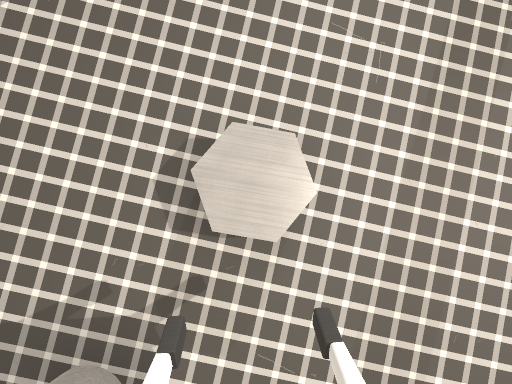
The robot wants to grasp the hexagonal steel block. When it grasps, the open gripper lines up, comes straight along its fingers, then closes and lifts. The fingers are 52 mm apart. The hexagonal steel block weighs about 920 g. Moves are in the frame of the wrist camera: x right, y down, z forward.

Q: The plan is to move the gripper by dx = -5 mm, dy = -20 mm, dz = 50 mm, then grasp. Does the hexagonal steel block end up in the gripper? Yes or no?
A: No
